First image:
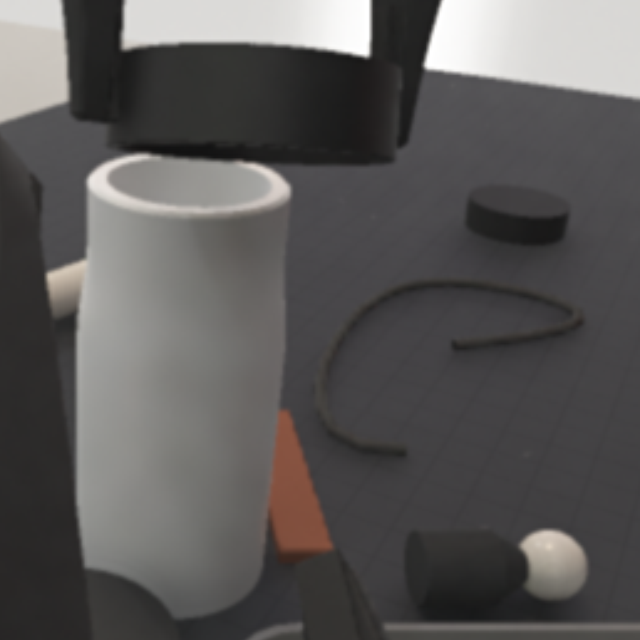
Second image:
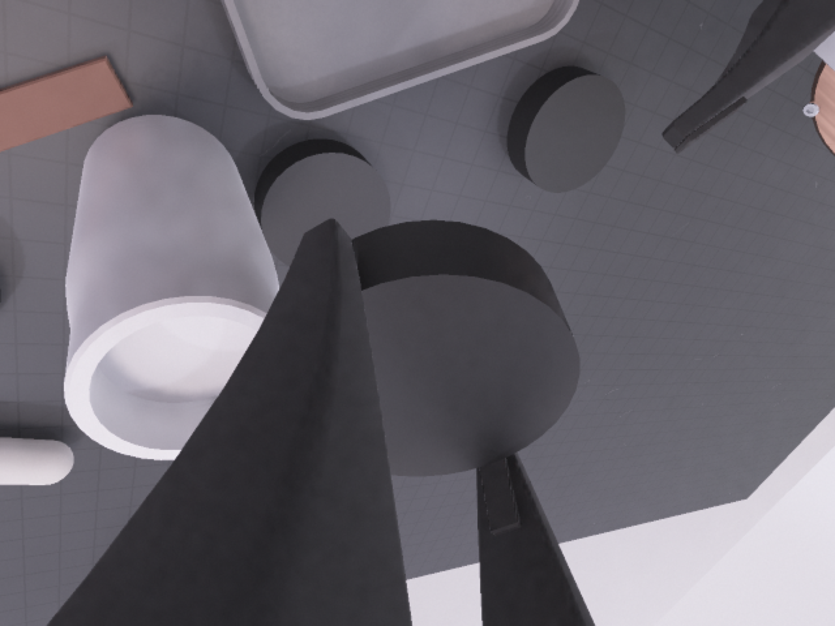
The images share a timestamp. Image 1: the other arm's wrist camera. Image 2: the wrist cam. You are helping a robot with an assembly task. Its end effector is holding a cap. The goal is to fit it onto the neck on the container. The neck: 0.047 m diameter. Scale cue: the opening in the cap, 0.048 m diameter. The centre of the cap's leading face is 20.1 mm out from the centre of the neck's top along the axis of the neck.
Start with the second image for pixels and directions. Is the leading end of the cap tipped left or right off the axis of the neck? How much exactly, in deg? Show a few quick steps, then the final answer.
Leading end at [425, 333]
10 mm back along its center line: [429, 370]
If it were straight, that would be at [446, 366]
The difference has a component of 17.6 px left
At about 5.29 px/mm, that's 17.6 / 5.29 = 3.3 mm
Its tail end leans asin(3.3 / 10) = 19° that way, so its leading end points right
Answer: Right, 19 degrees
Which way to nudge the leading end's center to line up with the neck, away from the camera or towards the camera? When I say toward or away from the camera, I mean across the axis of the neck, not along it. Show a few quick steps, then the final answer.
The second image: leading end at [425, 333], neck at [193, 388]
The first image: leading end at [248, 155], neck at [189, 180]
Let g be the gap along the axis, d the offset away from the second image's camera, and s the offset to the right in the second image
s ≈ 47.7 mm
In the second image it looks -3.2 mm out along the axis: 0.68 g + 0.7 d - 0.2 s = -3.2
In the first image it looks 10.5 mm across the axis (right is positive): -1.0 d + 0.01 s = 10.5
Solving: g = 19.6 mm, d = -10.0 mm
Answer: Away
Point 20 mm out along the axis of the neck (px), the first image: [194, 93]
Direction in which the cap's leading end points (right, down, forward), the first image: [-0.06, 0.99, 0.12]
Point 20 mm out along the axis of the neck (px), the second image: [202, 459]
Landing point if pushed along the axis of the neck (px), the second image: [388, 280]
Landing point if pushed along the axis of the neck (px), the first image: [240, 259]
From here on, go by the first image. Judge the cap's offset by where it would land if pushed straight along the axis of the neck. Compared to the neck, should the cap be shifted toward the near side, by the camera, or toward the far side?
Toward the far side, 47.3 mm.
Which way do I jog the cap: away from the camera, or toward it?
away
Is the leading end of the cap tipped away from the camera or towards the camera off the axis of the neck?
Towards
